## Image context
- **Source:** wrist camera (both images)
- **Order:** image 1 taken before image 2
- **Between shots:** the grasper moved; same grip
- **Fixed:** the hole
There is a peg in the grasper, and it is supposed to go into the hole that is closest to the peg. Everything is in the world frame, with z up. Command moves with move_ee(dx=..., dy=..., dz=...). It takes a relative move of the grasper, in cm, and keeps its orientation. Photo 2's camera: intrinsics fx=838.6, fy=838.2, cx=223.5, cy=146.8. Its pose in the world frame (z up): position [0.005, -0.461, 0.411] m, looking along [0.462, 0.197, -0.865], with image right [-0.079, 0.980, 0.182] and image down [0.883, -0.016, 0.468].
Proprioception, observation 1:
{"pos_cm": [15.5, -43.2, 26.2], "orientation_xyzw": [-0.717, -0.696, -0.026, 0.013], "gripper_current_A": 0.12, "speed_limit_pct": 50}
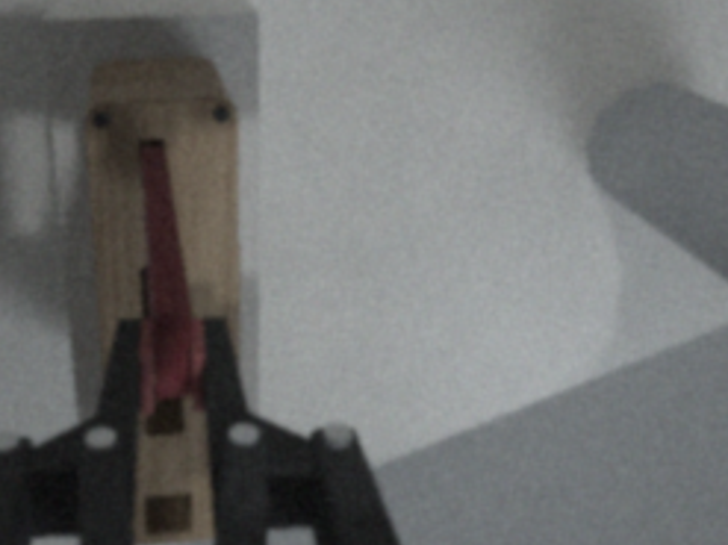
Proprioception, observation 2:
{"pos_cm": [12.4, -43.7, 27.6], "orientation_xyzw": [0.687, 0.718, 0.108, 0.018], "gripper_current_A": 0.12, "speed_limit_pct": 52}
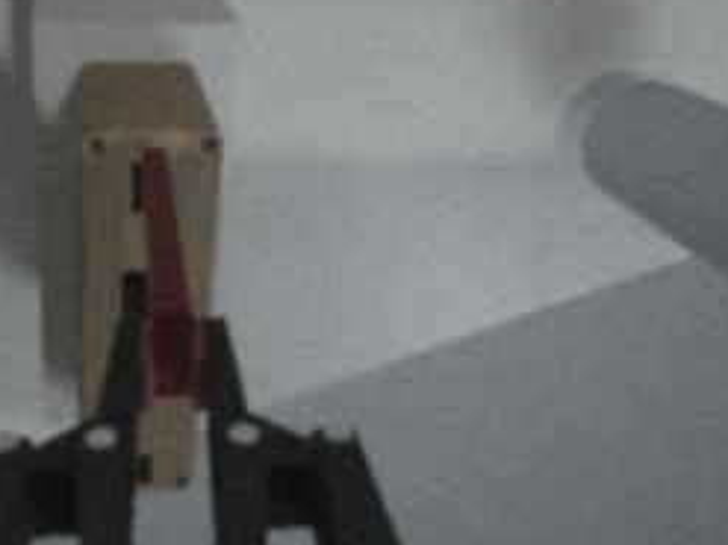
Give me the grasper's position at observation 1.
[15.5, -43.2, 26.2]
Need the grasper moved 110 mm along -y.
move_ee(dx=0.0, dy=-11.0, dz=0.0)
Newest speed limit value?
52%
